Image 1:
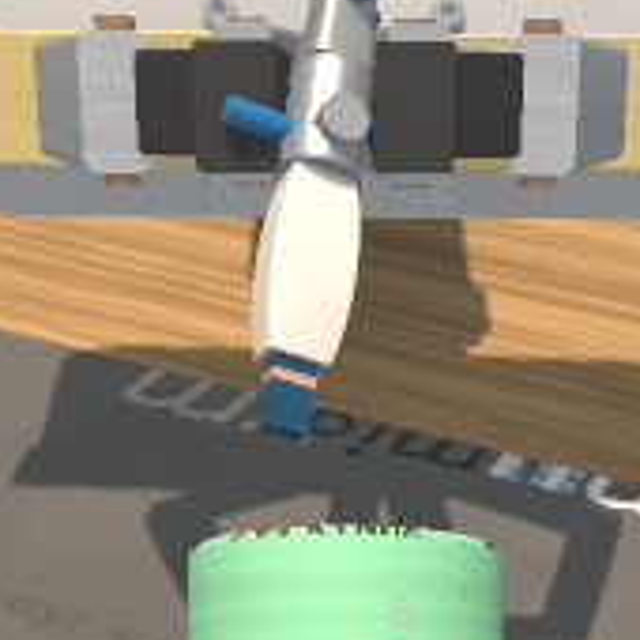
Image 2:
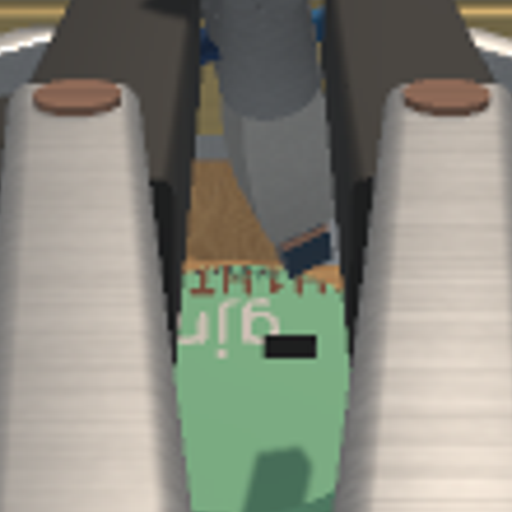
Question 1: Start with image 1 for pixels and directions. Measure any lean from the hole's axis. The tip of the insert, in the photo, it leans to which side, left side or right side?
left
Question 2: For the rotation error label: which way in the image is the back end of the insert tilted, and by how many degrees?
Right, 7°
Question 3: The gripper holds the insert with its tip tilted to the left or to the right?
The tip is tilted to the left.
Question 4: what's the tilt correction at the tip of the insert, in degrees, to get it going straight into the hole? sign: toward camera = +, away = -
-9°
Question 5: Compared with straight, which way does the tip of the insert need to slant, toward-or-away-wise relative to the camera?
Away from the camera
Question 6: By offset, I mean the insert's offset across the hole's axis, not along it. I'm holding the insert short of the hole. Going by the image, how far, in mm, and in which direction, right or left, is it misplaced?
1 mm, left
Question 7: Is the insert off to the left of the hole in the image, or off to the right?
It's off to the left.
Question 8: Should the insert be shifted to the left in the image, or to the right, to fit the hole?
It should be shifted to the right.
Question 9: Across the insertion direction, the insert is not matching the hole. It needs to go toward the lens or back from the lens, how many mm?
Back from the lens, 1 mm.
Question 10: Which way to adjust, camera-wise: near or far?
Far.
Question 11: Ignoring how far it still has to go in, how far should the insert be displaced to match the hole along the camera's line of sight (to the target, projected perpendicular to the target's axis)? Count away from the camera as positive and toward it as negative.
+1 mm
